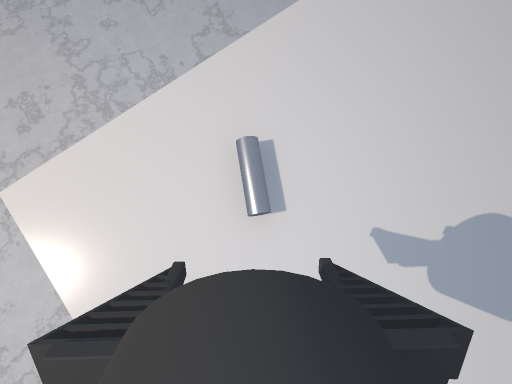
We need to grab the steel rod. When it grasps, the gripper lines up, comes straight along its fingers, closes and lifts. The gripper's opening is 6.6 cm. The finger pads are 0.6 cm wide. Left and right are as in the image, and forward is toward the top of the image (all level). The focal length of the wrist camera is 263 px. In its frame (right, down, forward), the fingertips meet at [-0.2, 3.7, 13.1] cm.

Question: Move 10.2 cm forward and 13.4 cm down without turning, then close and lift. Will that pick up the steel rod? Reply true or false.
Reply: false

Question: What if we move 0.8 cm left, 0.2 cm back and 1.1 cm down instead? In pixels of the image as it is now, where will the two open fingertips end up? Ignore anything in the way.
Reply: [176, 270] and [299, 266]

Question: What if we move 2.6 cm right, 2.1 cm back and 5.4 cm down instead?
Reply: [241, 292] and [338, 289]

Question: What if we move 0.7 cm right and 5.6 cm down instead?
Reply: [215, 260] and [308, 258]

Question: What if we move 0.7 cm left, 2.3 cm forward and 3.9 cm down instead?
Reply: [191, 226] and [291, 224]
